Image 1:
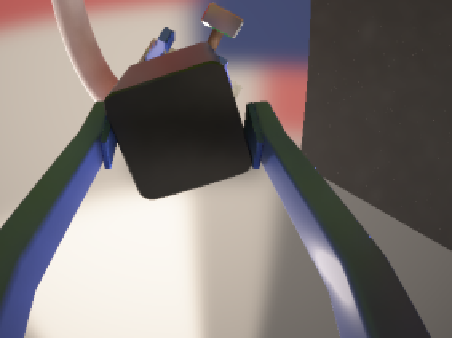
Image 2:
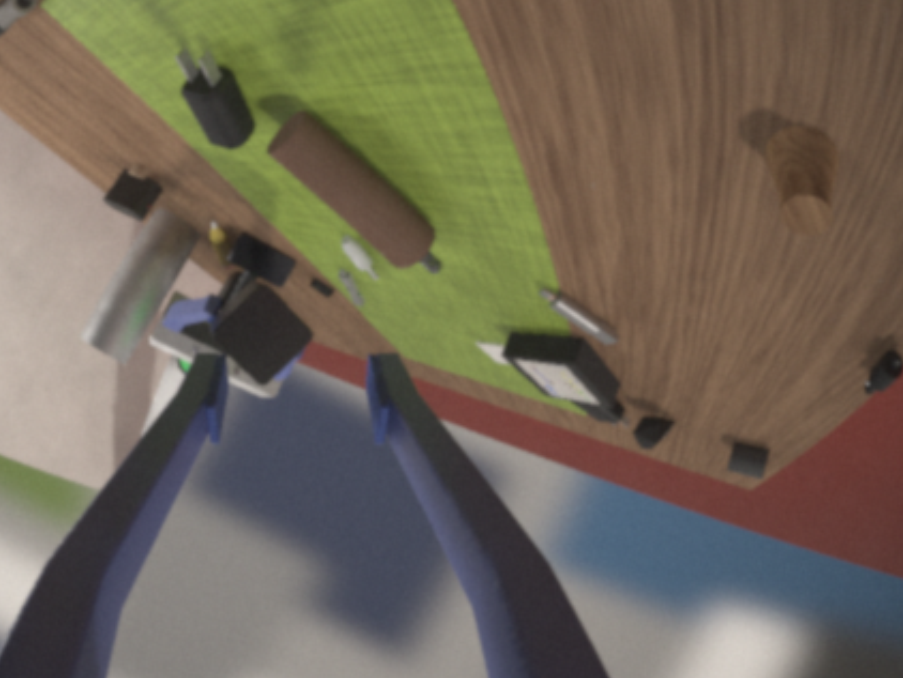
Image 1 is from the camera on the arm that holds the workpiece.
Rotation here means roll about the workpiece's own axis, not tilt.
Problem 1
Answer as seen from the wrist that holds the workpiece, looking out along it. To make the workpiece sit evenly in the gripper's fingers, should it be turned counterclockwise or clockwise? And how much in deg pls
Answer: clockwise, 19 degrees
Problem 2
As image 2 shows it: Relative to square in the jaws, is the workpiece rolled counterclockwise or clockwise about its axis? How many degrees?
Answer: clockwise, 19 degrees
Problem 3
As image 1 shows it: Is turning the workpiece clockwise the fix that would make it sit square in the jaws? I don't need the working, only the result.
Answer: yes
